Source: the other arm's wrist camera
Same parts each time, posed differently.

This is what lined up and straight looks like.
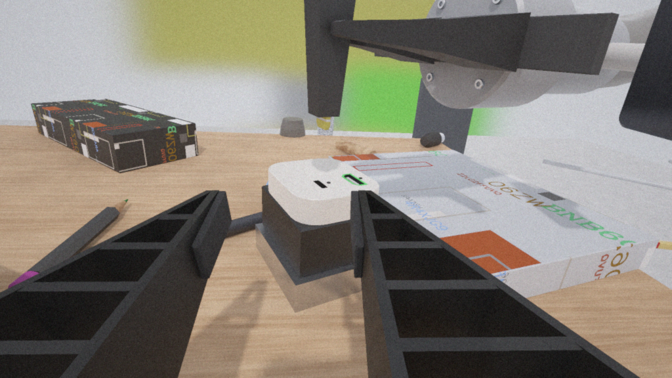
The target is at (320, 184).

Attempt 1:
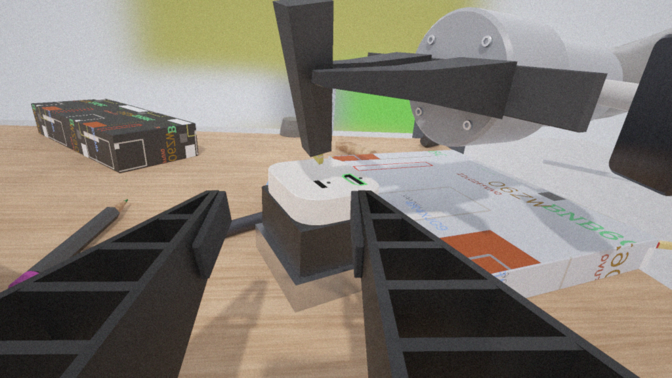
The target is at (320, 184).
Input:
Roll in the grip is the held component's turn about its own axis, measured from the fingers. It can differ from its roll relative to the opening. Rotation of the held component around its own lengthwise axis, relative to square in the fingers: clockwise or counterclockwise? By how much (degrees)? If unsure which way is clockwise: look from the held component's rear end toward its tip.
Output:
clockwise, 4 degrees
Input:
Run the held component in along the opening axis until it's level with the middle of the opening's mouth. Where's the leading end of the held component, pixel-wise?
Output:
(316, 184)
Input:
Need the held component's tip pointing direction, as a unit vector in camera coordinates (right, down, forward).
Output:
[0.05, 0.80, 0.59]

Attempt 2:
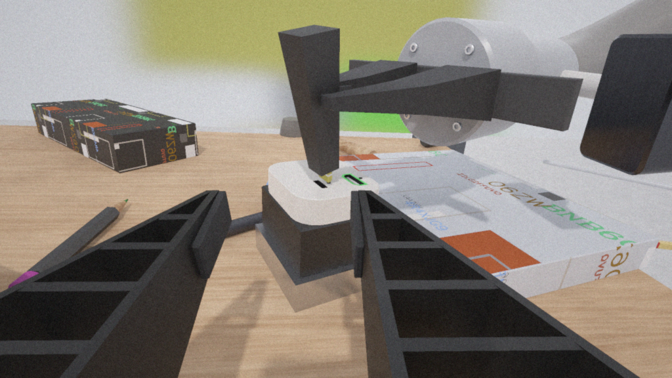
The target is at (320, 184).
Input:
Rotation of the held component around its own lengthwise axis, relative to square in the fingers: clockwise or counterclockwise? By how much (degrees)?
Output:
0 degrees
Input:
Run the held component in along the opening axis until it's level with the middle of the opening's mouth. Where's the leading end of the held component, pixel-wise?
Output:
(324, 183)
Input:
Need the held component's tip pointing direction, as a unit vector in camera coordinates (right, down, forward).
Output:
[0.08, 0.82, 0.56]

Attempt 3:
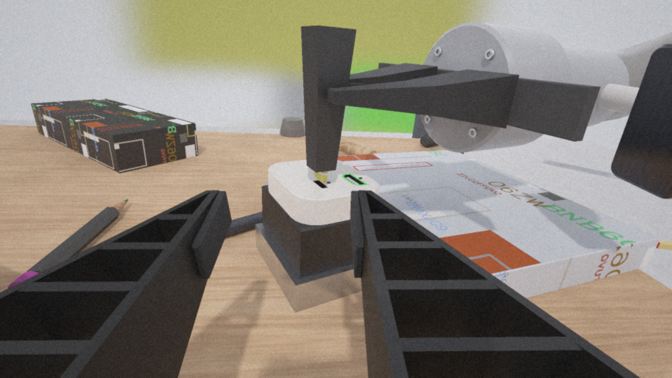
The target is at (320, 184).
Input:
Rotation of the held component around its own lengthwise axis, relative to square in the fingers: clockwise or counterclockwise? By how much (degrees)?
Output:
counterclockwise, 2 degrees
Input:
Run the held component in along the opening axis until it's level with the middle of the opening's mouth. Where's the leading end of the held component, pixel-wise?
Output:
(320, 184)
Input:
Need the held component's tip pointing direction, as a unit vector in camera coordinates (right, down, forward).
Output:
[-0.06, 0.92, 0.38]

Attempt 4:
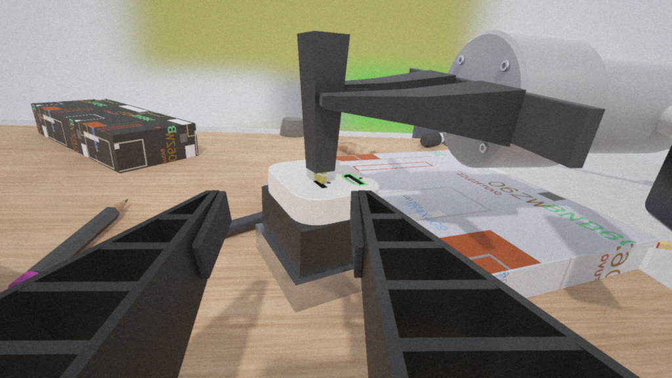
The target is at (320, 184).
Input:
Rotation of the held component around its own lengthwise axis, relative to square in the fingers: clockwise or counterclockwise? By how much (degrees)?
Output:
counterclockwise, 17 degrees
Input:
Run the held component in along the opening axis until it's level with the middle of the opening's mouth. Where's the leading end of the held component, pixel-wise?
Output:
(319, 182)
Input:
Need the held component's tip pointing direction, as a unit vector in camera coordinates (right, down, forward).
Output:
[-0.04, 0.94, 0.33]

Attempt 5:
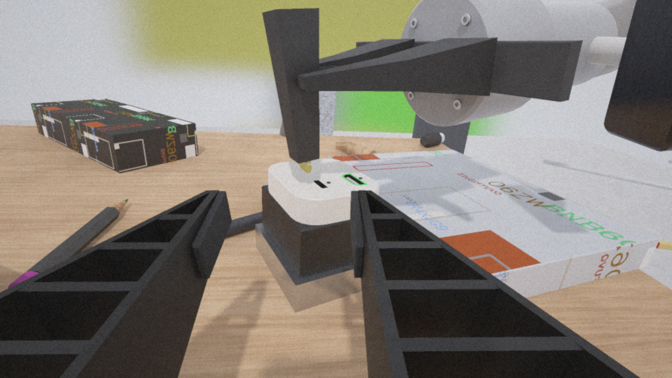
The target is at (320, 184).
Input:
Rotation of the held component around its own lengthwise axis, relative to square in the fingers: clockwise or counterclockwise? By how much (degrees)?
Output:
0 degrees
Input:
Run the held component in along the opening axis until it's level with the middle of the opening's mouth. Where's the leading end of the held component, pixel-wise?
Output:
(305, 185)
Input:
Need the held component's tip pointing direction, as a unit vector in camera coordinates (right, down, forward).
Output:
[0.05, 0.91, 0.42]

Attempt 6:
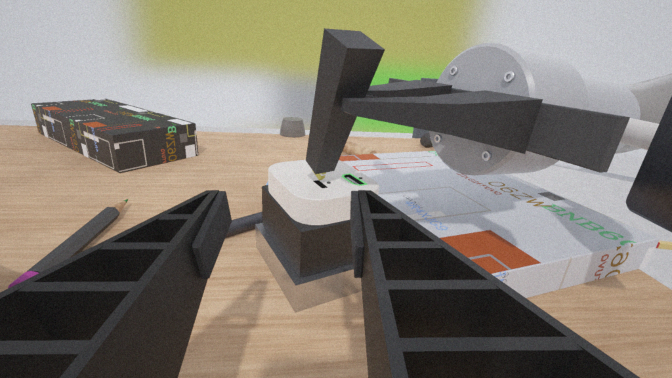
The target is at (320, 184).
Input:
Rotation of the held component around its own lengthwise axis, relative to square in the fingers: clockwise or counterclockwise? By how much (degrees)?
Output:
counterclockwise, 7 degrees
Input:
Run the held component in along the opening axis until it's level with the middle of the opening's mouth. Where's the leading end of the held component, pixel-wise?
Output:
(317, 181)
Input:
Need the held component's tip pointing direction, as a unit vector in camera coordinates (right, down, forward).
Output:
[-0.24, 0.73, 0.64]

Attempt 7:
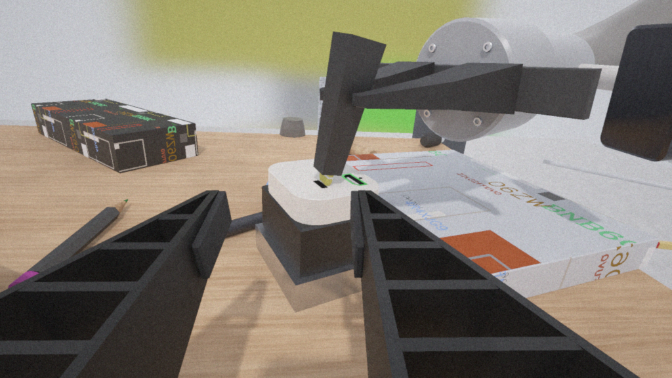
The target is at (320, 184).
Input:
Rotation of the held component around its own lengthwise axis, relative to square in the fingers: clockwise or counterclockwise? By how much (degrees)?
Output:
clockwise, 7 degrees
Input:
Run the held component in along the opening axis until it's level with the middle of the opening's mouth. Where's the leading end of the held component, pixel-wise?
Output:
(324, 183)
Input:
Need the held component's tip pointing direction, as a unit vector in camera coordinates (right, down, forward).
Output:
[-0.23, 0.90, 0.36]
